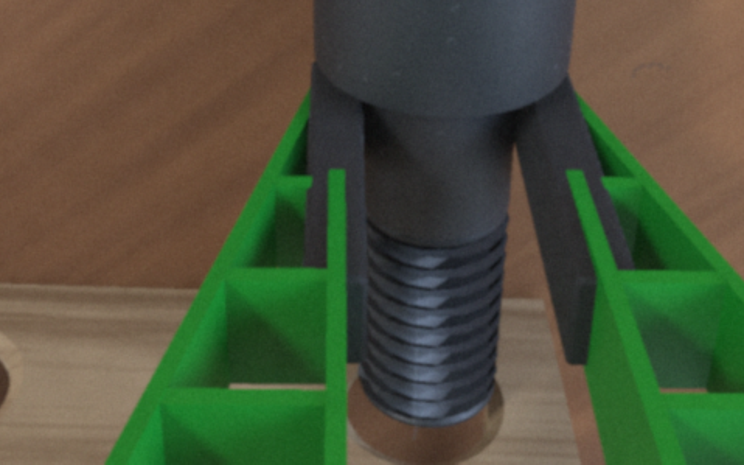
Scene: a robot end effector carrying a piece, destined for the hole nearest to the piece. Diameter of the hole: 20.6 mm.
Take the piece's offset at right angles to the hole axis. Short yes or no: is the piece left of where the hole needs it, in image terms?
No
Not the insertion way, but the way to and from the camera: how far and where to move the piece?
1.8 mm closer to the camera
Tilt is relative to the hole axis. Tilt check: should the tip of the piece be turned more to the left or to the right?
left
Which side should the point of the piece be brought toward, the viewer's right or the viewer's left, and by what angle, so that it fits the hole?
The viewer's left, 2°
